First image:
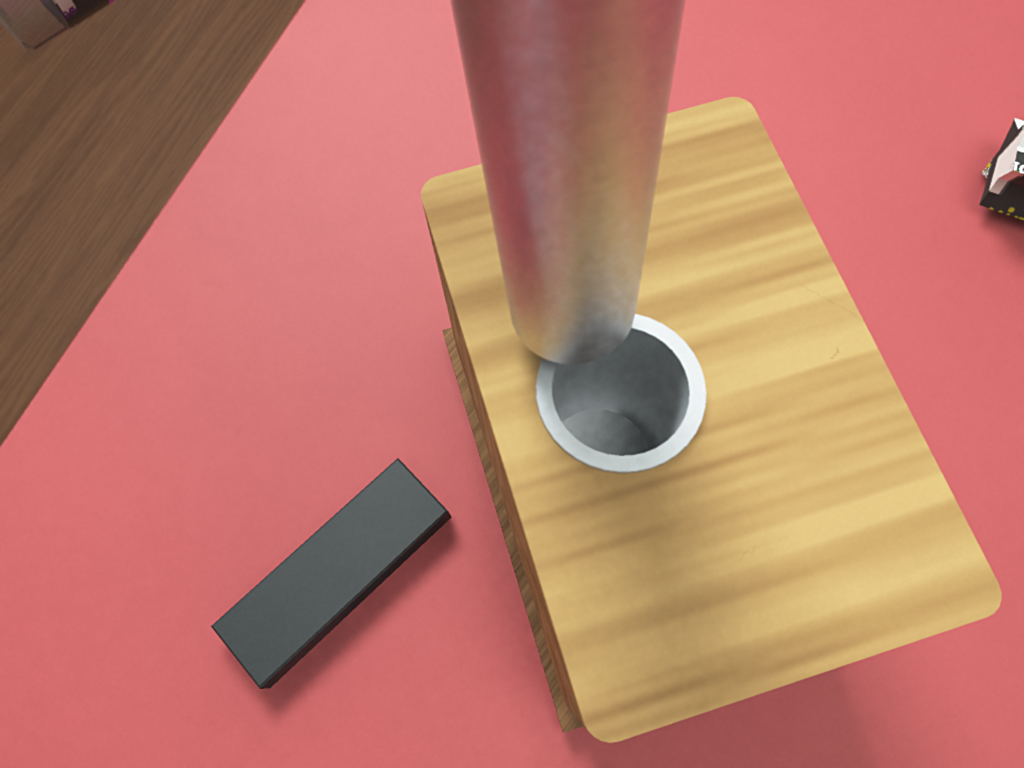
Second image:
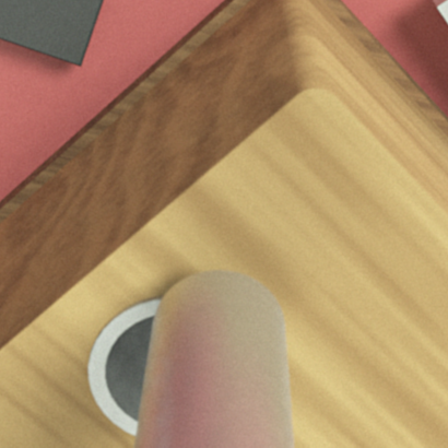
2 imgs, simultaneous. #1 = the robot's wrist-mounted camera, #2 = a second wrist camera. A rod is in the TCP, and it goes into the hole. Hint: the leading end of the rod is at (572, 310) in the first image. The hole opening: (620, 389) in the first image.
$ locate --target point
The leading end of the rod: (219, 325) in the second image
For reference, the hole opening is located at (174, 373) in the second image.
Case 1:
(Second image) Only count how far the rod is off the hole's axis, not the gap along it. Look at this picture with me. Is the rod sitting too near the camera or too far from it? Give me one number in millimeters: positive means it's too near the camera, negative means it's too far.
+13.2 mm

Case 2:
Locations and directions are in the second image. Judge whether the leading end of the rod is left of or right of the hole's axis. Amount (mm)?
7.2 mm right

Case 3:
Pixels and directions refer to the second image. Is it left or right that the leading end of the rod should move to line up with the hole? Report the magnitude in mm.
7.2 mm left

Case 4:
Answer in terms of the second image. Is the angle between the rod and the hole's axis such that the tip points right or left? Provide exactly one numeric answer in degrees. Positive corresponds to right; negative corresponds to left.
1

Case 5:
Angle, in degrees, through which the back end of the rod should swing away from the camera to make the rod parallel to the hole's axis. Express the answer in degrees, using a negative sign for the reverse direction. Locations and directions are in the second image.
3

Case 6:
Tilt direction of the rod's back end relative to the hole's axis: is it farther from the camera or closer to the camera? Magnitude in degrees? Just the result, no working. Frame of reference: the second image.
3° closer
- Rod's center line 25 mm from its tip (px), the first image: (571, 233)
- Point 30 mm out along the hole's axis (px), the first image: (644, 315)
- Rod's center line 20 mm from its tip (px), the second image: (216, 391)
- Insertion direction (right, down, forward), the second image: [-0.06, -0.37, 0.93]
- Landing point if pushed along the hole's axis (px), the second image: (219, 307)
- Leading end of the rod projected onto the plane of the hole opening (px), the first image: (570, 324)
